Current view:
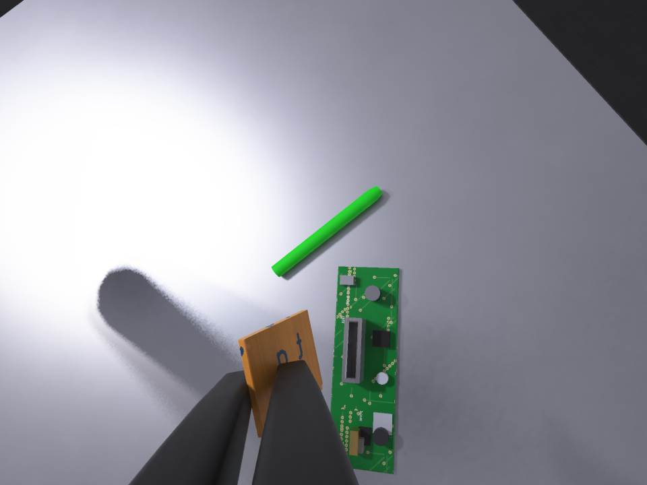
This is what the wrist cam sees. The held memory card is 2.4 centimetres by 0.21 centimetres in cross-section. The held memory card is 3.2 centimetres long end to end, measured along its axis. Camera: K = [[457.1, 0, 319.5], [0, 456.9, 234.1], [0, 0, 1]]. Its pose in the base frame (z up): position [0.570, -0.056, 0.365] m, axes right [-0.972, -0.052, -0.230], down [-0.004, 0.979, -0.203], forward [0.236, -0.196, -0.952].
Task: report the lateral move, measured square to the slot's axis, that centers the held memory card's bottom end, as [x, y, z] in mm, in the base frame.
[2.2, 3.5, 0.0]
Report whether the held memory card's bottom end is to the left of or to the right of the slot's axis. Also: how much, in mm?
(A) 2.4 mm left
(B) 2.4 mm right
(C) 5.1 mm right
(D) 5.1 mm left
B
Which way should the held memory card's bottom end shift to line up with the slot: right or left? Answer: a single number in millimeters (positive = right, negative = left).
-2.4
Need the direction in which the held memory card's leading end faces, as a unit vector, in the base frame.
[-0.23, -0.27, -0.93]
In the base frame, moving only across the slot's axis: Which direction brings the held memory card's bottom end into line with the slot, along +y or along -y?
+y
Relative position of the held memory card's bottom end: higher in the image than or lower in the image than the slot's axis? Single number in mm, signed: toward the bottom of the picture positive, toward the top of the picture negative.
-3.4
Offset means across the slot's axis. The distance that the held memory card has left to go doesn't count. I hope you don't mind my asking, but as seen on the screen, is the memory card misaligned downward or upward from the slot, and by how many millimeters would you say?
Upward, 3.4 mm
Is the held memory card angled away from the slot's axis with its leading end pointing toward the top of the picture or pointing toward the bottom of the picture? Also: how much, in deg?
15° up
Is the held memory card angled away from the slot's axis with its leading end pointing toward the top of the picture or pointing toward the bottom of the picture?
up
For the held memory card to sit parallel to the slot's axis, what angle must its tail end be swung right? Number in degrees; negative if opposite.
14
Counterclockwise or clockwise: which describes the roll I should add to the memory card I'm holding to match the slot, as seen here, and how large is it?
Clockwise, 11°.
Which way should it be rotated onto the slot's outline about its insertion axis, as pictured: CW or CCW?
CW
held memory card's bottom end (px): (312, 348)
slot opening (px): (351, 349)
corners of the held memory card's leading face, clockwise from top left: (301, 310), (307, 309), (324, 387), (318, 388)
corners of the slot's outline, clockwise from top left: (348, 321), (357, 322), (355, 378), (346, 377)
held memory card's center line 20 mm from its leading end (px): (277, 371)
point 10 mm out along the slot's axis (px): (348, 350)
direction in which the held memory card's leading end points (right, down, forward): [0.45, -0.08, 0.89]
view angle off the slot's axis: 10°
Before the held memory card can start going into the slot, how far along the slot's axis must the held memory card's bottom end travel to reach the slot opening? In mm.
Can't tell exactly from nearly end-on: about 78 to 102 mm. A side view would help.
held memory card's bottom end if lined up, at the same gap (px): (305, 360)
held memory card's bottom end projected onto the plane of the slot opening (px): (356, 342)
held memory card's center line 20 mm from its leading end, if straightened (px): (294, 351)
